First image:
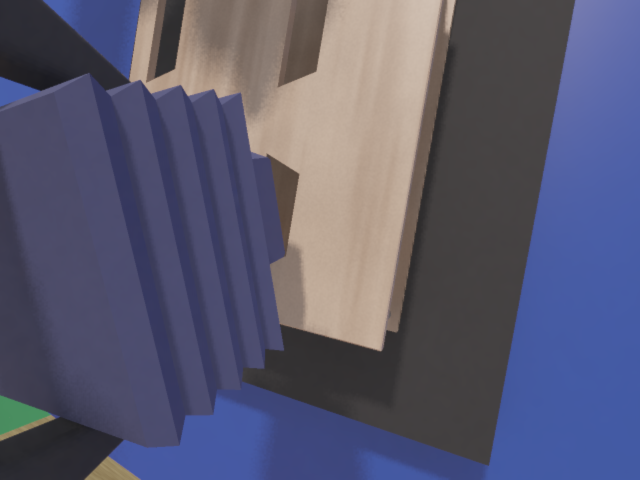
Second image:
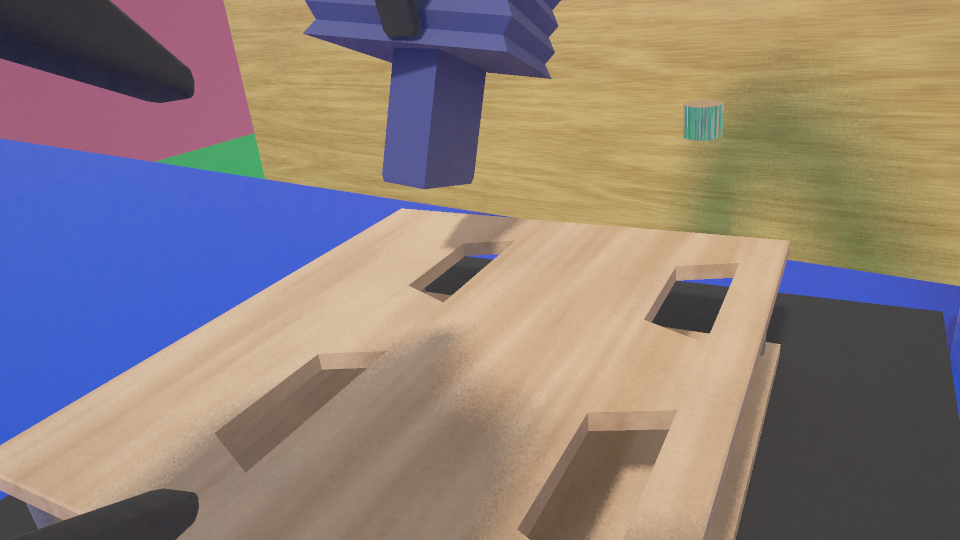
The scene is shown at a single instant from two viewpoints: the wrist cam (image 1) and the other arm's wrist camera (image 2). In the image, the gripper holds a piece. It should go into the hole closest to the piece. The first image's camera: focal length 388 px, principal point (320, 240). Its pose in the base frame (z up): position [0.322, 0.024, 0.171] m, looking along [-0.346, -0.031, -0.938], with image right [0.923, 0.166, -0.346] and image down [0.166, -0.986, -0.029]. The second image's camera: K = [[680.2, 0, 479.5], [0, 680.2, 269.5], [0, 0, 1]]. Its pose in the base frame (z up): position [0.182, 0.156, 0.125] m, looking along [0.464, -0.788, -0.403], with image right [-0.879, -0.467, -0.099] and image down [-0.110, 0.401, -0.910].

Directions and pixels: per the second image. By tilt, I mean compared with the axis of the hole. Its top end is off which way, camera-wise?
Away from the camera.
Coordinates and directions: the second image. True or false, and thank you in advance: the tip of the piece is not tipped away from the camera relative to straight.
True
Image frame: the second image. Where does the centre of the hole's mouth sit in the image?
(459, 265)
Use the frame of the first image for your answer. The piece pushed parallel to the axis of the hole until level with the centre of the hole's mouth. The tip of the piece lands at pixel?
(292, 215)
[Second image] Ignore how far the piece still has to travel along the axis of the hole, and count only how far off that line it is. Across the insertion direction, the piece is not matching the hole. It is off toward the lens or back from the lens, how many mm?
Back from the lens, 3.6 mm.
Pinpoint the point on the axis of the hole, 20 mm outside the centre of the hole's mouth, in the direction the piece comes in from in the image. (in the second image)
(450, 187)
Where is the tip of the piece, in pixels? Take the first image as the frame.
(260, 208)
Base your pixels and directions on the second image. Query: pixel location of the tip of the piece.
(427, 183)
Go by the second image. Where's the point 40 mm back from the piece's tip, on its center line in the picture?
(445, 5)
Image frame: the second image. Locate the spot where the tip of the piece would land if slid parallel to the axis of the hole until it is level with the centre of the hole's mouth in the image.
(438, 262)
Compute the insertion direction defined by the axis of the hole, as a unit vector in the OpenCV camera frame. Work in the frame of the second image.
[0.10, 0.91, 0.40]
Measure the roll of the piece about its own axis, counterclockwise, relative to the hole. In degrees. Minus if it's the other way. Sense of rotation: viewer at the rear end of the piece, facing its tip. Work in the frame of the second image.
12
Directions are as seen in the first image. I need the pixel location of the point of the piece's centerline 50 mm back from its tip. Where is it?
(70, 265)
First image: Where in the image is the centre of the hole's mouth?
(274, 212)
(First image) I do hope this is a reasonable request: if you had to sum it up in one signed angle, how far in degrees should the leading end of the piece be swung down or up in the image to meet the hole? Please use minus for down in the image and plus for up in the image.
-17°
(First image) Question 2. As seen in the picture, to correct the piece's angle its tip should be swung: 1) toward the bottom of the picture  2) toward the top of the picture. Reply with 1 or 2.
1
